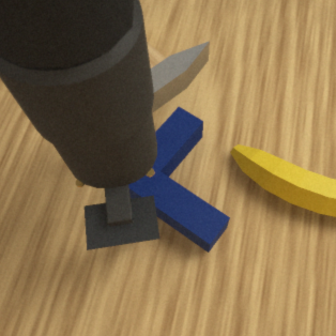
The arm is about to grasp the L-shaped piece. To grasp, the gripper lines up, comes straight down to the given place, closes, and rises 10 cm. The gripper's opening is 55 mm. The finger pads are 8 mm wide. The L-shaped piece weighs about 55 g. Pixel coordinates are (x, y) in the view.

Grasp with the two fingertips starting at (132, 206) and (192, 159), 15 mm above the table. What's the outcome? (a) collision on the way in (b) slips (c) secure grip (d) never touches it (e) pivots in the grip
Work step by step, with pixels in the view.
Way in: clear.
The fingers overlap it by 6 mm from their tips.
Width at the pads: 24 mm
Once gripped, the pads press on it about 10° from head-on.
Weight: about 55 g
Center of mass: (171, 179), 17 mm horizontally from the middle of where it's gripped
The pads can hold that.
Answer: c
